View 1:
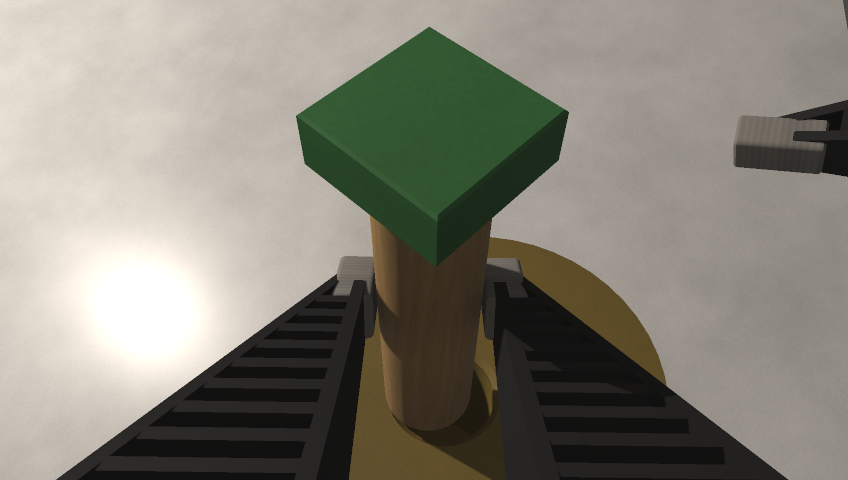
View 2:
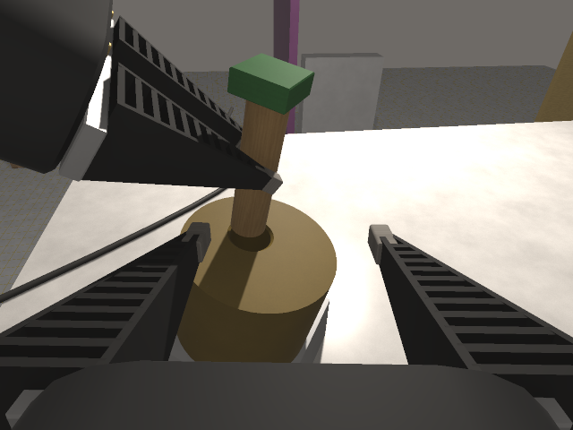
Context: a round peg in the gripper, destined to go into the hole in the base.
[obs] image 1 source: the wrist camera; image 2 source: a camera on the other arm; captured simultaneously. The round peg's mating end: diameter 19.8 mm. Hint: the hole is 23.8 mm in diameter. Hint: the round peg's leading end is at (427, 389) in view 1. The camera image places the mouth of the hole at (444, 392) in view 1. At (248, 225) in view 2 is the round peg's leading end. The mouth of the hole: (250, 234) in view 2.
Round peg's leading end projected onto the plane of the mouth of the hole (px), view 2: (247, 229)
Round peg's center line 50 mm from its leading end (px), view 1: (430, 269)
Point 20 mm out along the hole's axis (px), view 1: (446, 349)
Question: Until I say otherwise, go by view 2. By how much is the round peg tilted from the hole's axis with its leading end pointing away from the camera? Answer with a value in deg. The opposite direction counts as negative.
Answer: 0.9
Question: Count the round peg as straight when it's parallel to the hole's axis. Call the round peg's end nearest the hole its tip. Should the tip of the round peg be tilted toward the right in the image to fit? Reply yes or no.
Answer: no
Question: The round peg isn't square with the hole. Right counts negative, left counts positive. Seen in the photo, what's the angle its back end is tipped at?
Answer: 1.8°
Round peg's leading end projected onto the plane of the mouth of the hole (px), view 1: (427, 397)
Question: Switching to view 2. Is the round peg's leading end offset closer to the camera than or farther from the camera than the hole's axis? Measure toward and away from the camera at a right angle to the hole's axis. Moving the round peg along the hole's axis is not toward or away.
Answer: Farther
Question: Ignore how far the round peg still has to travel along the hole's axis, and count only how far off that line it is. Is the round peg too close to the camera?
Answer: No.
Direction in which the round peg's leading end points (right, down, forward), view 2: [-0.19, 0.74, 0.64]
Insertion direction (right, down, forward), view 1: [0.00, 0.62, 0.78]
